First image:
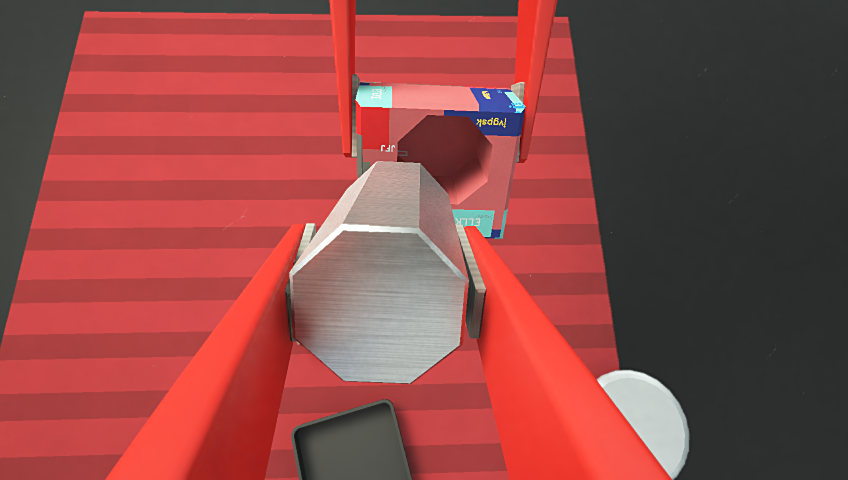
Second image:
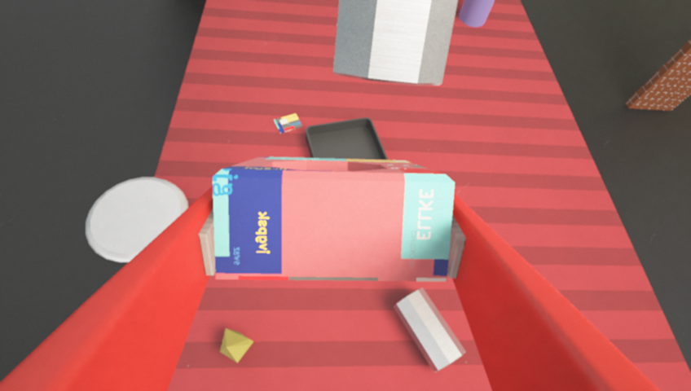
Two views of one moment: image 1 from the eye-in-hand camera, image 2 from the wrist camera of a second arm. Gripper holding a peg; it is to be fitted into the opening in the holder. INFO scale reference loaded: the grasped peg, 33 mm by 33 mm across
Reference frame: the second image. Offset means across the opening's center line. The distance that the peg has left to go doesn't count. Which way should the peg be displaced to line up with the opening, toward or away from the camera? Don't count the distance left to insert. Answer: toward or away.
toward
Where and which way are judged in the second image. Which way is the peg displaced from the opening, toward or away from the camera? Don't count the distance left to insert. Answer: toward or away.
away
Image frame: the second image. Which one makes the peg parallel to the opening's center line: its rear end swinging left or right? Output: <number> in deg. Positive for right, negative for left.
-4.6
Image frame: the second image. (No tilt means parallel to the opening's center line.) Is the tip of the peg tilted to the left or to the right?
The tip is tilted to the left.
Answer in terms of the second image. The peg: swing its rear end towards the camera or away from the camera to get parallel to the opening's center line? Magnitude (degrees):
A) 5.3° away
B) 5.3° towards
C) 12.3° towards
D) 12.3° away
D
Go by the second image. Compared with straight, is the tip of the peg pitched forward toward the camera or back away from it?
The tip is pitched back away from the camera.
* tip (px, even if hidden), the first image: (397, 211)
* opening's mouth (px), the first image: (443, 162)
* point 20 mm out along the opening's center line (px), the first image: (449, 184)
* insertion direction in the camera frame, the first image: [-0.06, -0.53, 0.85]
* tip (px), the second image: (384, 78)
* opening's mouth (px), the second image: (326, 165)
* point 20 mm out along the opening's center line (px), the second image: (328, 98)
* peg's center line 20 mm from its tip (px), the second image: (394, 8)
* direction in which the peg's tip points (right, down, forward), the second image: [-0.10, 0.92, 0.37]
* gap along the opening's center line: 27.4 mm
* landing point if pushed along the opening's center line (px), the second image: (380, 164)
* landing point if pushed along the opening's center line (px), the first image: (396, 177)
